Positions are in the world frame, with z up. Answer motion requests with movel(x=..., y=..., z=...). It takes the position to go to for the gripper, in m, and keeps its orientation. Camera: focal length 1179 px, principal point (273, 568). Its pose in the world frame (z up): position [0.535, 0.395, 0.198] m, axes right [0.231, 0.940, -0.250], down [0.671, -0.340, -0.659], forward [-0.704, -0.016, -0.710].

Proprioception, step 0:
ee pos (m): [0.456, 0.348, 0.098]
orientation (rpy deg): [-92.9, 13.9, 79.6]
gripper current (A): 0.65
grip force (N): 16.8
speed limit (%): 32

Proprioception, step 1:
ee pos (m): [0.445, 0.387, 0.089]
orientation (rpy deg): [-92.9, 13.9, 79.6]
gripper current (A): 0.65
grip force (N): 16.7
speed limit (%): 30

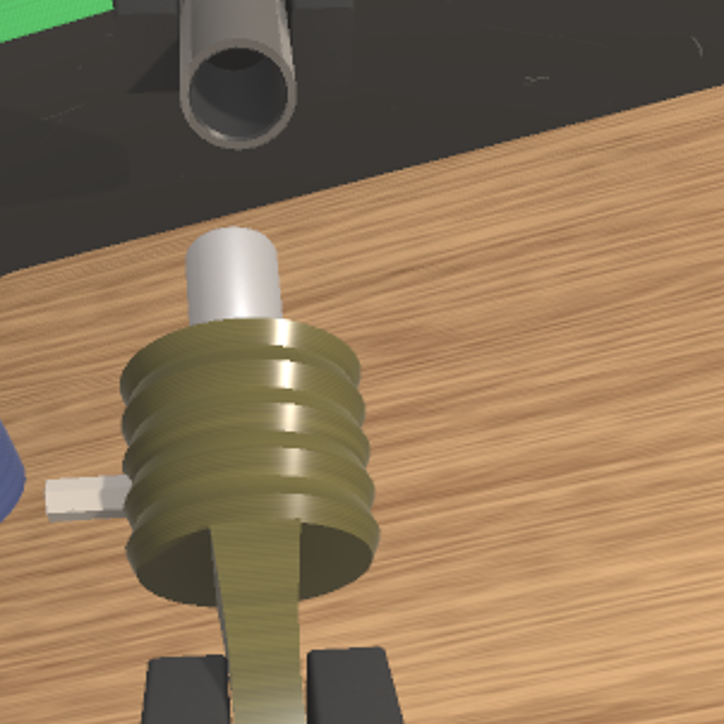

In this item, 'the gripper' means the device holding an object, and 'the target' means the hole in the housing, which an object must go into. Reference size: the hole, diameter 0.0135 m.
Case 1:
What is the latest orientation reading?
[-92.9, 13.9, 79.6]

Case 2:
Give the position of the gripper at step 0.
[0.456, 0.348, 0.098]

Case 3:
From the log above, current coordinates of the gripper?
[0.445, 0.387, 0.089]

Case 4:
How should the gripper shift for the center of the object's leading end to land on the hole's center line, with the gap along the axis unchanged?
movel(x=0.447, y=0.392, z=0.099)
